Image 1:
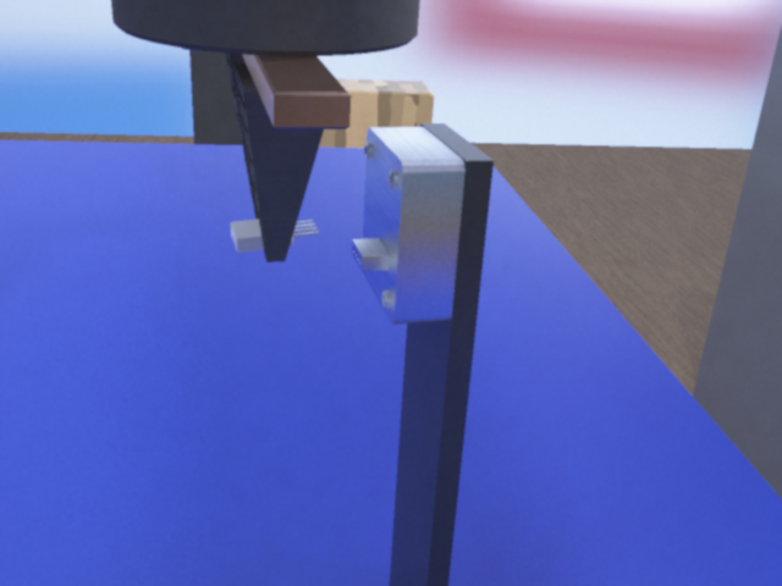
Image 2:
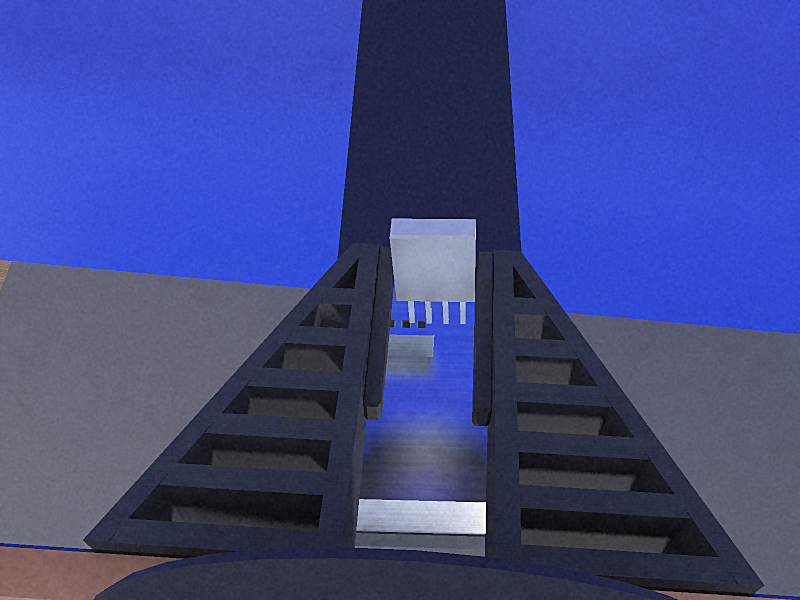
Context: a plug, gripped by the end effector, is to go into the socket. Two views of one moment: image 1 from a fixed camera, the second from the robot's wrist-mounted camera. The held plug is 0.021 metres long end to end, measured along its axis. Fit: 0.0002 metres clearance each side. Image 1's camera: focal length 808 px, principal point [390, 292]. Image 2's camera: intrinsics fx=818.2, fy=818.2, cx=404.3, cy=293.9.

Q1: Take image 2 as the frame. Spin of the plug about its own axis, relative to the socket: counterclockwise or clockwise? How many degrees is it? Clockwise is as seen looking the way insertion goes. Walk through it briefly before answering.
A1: Across its leading end, its midline runs from [409, 321] to [465, 322]
Matched to the socket, that would run from [409, 321] to [465, 321]
So it's rolled about 2° clockwise
So: clockwise, 2°
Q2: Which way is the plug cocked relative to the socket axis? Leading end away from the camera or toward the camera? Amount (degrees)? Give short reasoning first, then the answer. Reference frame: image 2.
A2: Leading end at [437, 321]
20 mm back along its center line: [433, 230]
If it were straight, that would be at [441, 238]
The difference has a component of 8.2 px away from the camera
At about 5.96 px/mm, that's 8.2 / 5.96 = 1.4 mm
Its rear end leans asin(1.4 / 20) = 4° that way, so its leading end points toward the camera
So: toward, 4°
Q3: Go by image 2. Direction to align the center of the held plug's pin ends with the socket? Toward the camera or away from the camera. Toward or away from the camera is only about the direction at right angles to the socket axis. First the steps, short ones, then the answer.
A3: Image 2: leading end at [437, 321], socket at [398, 323]
Image 1: leading end at [315, 227], socket at [356, 255]
Let g be the gap along the axis, d the offset away from image 2's camera, and s the offset to the right in image 2
s ≈ 6.2 mm
In image 2 it looks 0.2 mm out along the axis: 0.54 g + 0.84 d - 0.04 s = 0.2
In image 1 it looks 10.0 mm out along the axis: 0.98 g + 0.08 d + 0.19 s = 10.0
Solving: g = 9.5 mm, d = -5.5 mm
So: away
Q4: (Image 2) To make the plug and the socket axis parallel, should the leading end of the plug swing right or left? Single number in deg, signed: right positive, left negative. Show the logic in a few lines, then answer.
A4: Leading end at [437, 321]
20 mm back along its center line: [433, 230]
If it were straight, that would be at [441, 238]
The difference has a component of 8.7 px left
At about 7.64 px/mm, that's 8.7 / 7.64 = 1.1 mm
Its rear end leans asin(1.1 / 20) = 3° that way, so its leading end points right
So: -3
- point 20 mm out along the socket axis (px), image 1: [277, 258]
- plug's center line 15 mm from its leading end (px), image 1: [256, 234]
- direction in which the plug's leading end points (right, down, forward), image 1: [0.95, -0.14, 0.27]
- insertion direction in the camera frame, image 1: [0.97, -0.05, 0.24]
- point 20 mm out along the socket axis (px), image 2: [396, 248]
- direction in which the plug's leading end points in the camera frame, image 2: [0.06, 0.62, 0.78]
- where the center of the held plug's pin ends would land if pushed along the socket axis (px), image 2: [436, 353]
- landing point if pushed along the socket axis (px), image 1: [352, 226]
